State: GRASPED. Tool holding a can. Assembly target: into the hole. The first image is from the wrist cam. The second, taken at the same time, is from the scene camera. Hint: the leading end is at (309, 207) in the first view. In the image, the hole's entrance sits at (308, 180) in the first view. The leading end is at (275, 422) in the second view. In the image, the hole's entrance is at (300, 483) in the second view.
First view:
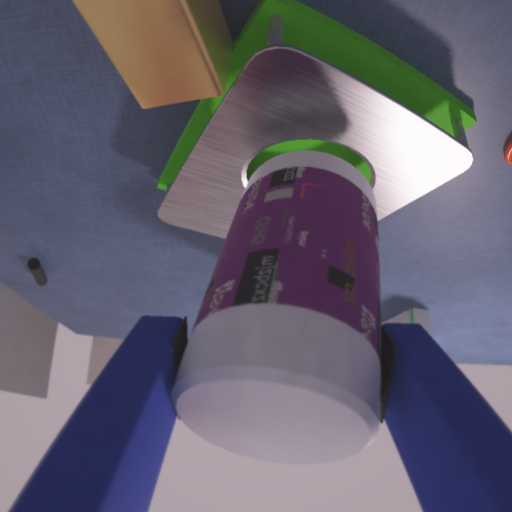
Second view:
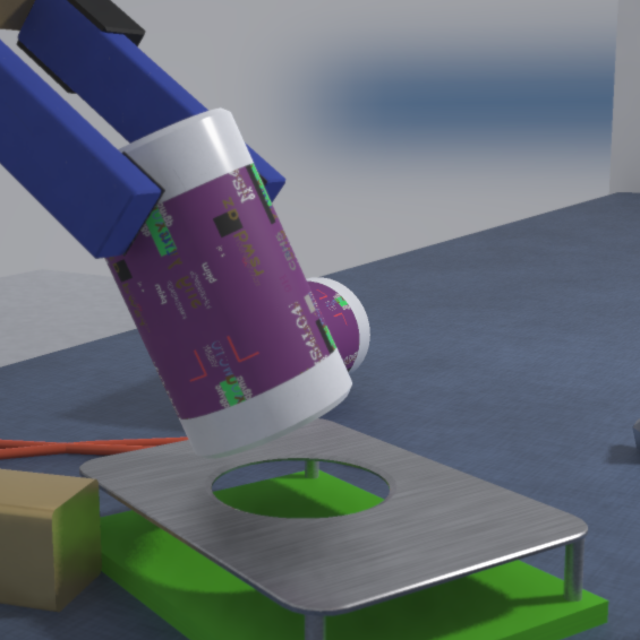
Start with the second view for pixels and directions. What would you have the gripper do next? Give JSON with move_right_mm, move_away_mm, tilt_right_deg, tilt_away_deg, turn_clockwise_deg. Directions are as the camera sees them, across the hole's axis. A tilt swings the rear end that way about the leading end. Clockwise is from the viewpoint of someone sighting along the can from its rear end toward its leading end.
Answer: {"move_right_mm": 7.3, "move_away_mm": -3.8, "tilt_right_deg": 24, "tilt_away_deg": -5, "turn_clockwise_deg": 0}
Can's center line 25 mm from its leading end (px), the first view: (303, 248)
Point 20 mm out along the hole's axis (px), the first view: (307, 221)
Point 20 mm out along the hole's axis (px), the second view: (299, 420)
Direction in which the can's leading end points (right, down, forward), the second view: [0.41, 0.91, 0.07]
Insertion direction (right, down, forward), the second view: [0.02, 0.98, 0.19]
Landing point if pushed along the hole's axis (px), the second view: (276, 479)
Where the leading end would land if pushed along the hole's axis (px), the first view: (310, 169)

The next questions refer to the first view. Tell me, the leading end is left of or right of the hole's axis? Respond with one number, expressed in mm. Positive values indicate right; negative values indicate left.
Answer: 0.7

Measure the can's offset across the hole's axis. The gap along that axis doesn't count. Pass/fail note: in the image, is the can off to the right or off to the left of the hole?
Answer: Off to the right

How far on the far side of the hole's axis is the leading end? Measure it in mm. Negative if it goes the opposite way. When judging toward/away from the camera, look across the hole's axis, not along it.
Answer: -8.2

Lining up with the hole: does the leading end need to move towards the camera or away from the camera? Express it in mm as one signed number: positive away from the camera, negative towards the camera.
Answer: 8.2

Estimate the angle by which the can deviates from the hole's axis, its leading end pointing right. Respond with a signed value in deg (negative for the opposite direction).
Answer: 5
